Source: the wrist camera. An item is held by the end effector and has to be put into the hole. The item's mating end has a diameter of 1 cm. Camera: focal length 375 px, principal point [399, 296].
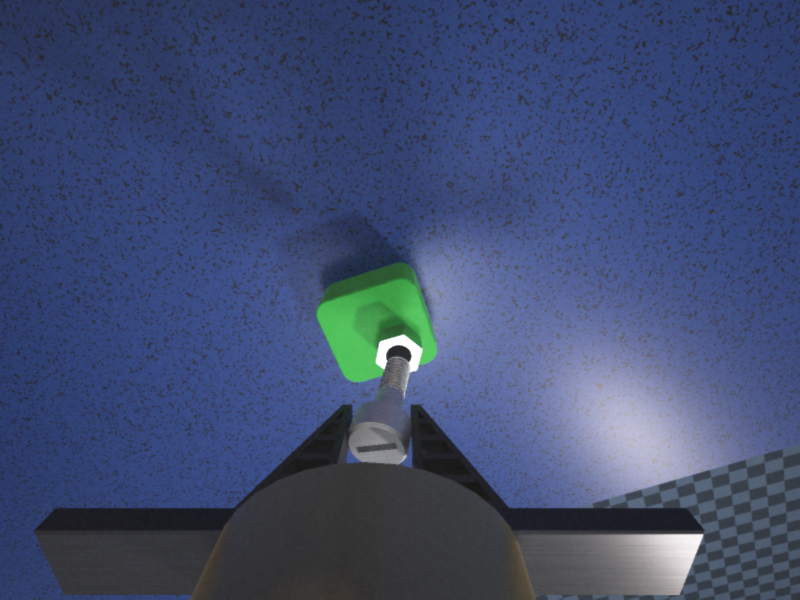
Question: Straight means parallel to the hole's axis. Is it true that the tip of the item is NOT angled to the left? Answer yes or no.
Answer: yes

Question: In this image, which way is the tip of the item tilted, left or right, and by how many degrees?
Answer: Right, 9.6 degrees

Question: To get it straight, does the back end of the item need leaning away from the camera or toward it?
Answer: Toward the camera

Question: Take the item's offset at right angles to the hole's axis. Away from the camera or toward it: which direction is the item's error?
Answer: Toward the camera.

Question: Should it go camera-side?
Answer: No.

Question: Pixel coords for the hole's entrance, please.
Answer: [398, 356]

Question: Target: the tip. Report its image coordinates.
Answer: [398, 366]

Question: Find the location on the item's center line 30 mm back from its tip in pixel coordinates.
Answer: [382, 425]

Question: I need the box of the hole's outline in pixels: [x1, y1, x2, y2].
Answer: [385, 344, 411, 367]

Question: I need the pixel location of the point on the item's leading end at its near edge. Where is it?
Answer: [398, 356]

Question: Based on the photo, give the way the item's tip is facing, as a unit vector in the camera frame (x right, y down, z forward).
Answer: [0.17, -0.47, 0.87]

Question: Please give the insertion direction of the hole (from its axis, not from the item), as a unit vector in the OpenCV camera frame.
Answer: [0.00, -0.38, 0.92]

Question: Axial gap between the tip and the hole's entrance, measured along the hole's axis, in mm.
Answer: 17.7 mm

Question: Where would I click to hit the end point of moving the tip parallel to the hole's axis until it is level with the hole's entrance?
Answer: [398, 343]
